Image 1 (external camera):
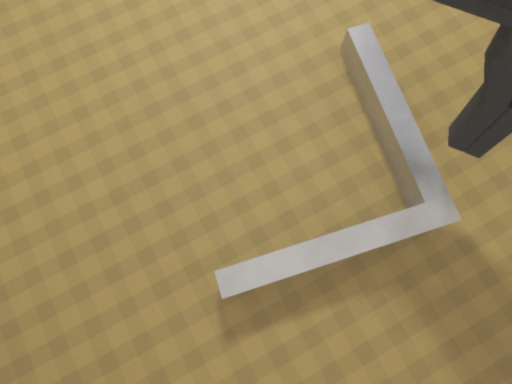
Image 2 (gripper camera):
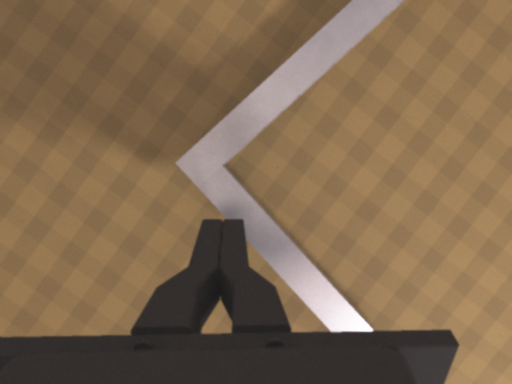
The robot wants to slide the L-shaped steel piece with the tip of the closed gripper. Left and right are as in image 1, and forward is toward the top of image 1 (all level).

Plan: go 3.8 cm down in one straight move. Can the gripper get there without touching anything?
No.
